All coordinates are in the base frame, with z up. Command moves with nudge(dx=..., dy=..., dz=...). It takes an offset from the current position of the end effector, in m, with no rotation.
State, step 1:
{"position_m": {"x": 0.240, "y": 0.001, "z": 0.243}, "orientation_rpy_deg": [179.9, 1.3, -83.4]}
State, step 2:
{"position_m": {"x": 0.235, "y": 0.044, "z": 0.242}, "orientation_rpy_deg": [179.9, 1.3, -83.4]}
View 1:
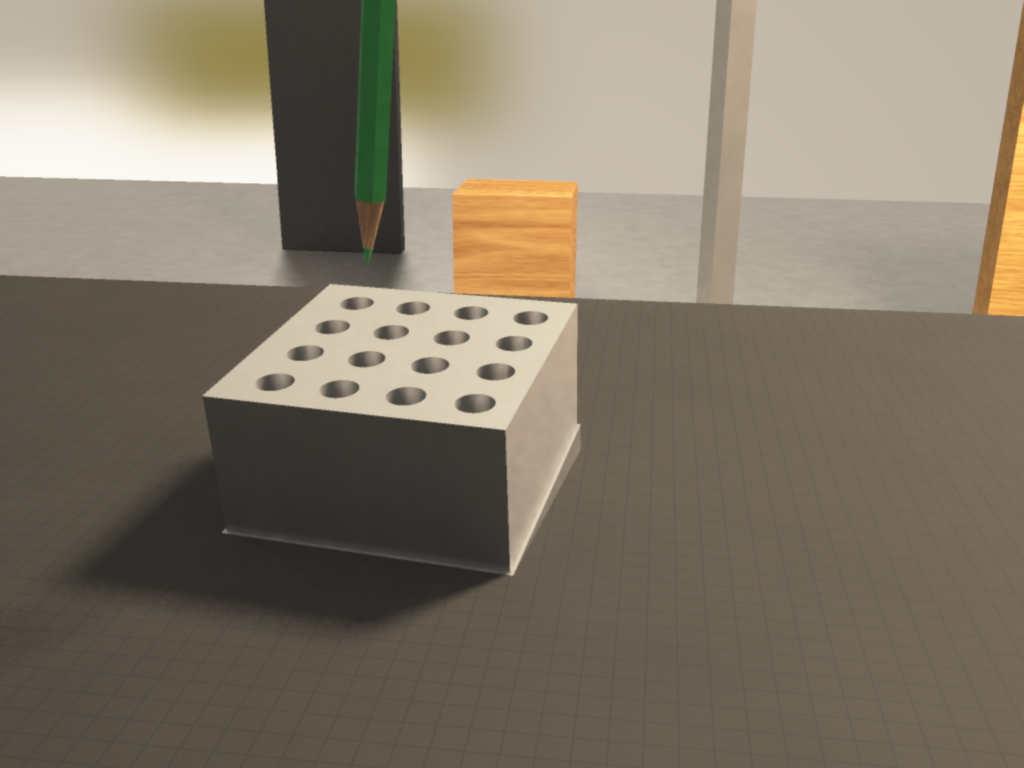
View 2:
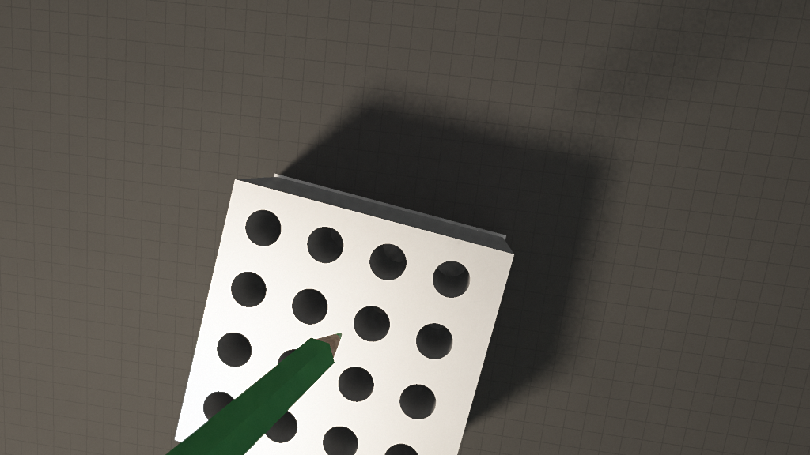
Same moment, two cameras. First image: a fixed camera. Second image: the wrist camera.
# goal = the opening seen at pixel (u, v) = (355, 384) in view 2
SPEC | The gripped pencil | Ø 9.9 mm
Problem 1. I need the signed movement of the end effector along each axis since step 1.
{"x": -0.005, "y": 0.043, "z": -0.001}
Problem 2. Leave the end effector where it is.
nudge(dx=0.000, dy=0.000, dz=0.000)
